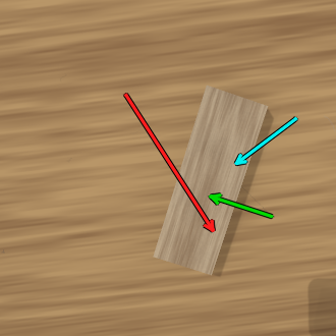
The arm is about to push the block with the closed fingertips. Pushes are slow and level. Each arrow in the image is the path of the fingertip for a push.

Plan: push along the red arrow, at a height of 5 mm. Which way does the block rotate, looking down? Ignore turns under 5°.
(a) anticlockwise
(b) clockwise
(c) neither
a
